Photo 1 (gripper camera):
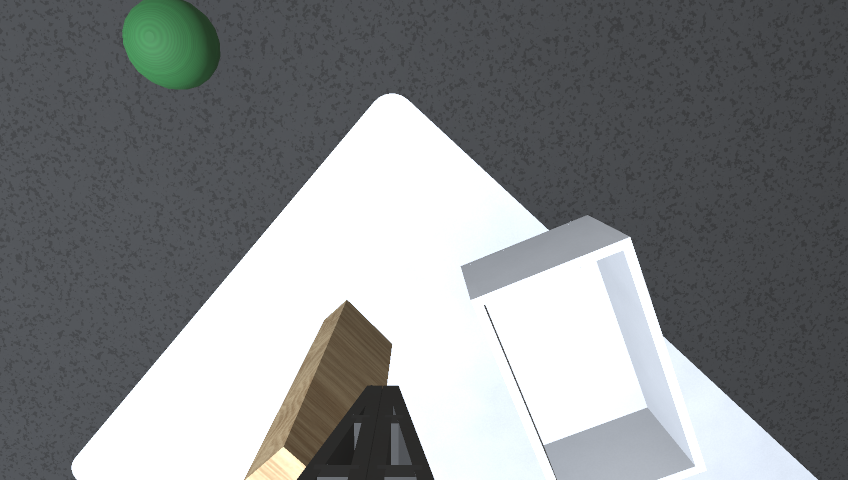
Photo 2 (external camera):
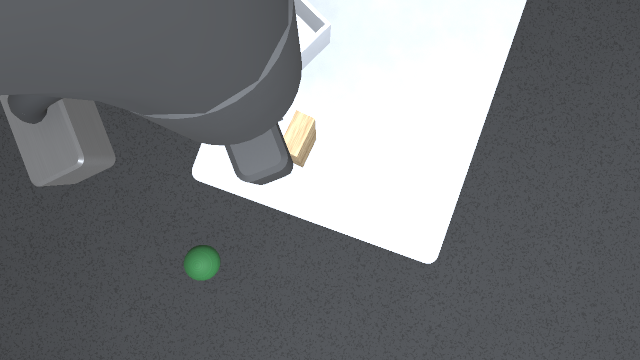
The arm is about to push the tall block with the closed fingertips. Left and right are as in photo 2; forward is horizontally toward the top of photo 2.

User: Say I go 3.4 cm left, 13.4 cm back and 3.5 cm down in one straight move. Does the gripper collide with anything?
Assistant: No.
